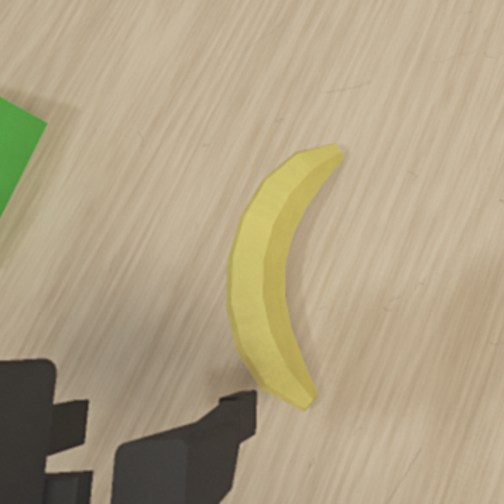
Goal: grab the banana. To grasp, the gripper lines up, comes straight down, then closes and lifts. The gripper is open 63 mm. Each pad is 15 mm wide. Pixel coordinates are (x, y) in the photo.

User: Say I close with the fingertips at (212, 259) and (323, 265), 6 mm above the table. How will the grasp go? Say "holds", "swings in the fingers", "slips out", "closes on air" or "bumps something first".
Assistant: holds
